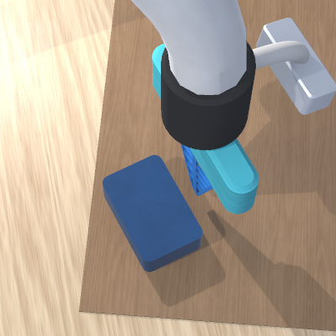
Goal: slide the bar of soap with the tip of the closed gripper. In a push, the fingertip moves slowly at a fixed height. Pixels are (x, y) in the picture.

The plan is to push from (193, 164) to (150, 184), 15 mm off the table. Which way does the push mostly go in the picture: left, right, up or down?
left

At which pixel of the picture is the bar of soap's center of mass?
(152, 212)

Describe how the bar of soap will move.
It slides, and turns counterclockwise by about 15° (seen from above).
